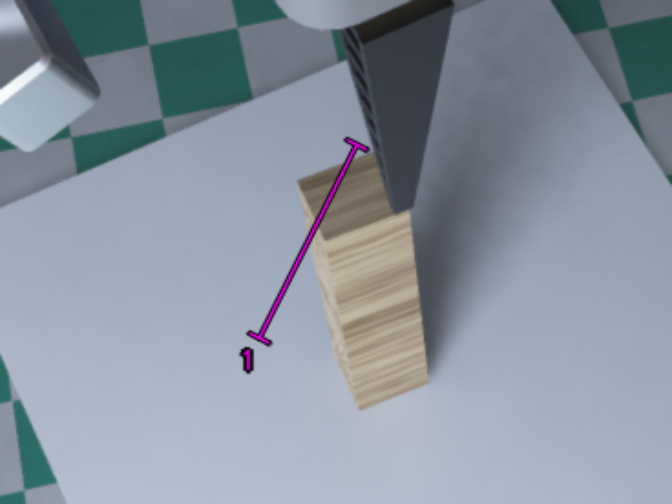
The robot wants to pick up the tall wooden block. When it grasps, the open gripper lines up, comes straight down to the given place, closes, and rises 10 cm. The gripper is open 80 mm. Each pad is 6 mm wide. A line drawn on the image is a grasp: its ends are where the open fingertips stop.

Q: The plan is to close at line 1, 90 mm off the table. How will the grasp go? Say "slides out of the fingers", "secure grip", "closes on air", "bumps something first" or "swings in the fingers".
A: slides out of the fingers
